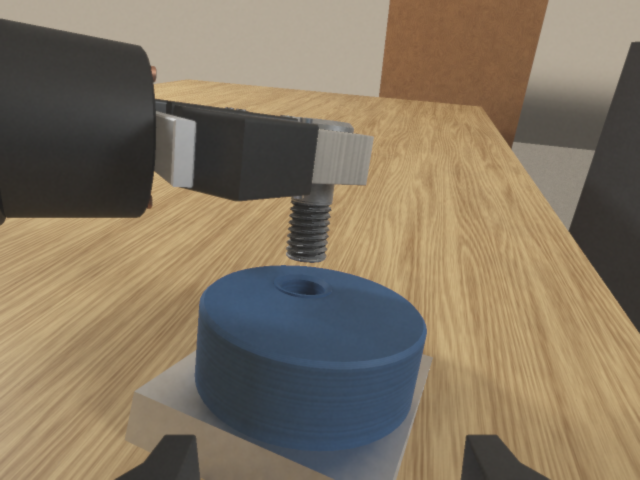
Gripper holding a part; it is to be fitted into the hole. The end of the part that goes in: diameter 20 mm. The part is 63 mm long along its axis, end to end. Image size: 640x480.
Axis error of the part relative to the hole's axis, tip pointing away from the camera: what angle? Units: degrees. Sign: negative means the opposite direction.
-2

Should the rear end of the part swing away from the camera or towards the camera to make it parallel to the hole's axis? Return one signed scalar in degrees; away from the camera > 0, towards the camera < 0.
-2

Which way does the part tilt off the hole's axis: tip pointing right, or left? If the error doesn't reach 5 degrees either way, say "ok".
ok
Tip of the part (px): (305, 257)
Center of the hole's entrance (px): (303, 284)
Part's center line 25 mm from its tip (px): (311, 205)
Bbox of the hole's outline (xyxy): [281, 275, 325, 293]
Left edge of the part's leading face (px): (286, 255)
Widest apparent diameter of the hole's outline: 45 px
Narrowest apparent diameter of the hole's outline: 16 px
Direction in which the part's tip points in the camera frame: [-0.11, 0.97, 0.23]
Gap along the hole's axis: 12.3 mm
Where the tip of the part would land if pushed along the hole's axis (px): (302, 280)
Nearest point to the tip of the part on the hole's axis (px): (306, 259)
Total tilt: 3 degrees
